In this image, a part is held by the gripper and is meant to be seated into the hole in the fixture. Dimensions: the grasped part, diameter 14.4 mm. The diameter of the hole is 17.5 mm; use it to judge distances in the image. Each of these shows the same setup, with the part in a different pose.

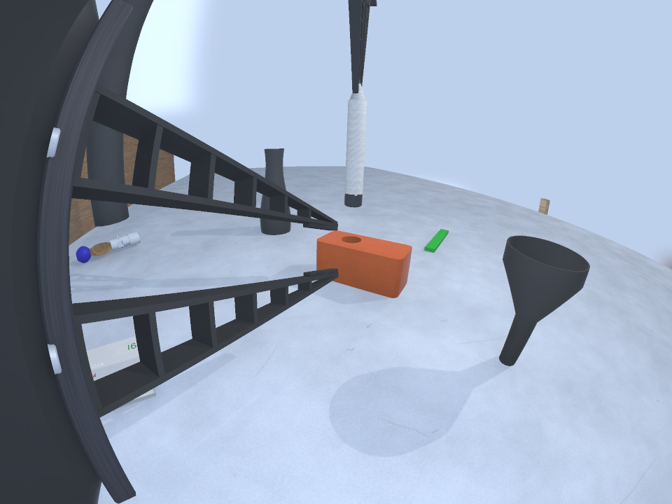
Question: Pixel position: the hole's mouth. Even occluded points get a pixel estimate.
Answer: [351, 239]
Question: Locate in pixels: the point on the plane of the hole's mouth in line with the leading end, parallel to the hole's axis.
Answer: [351, 239]

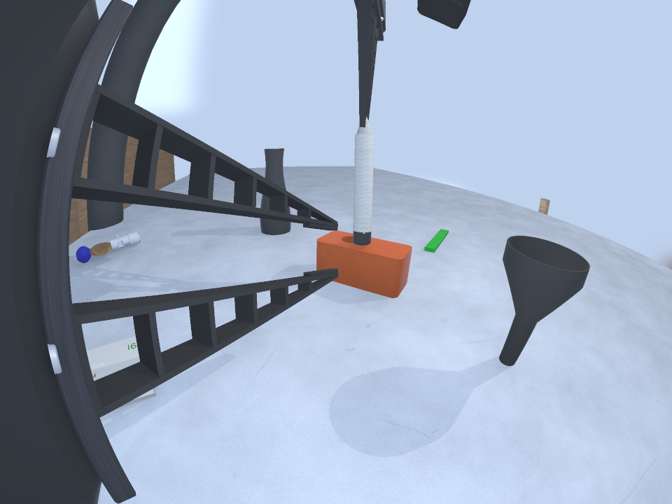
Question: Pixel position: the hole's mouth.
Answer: [351, 239]
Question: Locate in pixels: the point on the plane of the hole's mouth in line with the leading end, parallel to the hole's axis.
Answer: [361, 245]
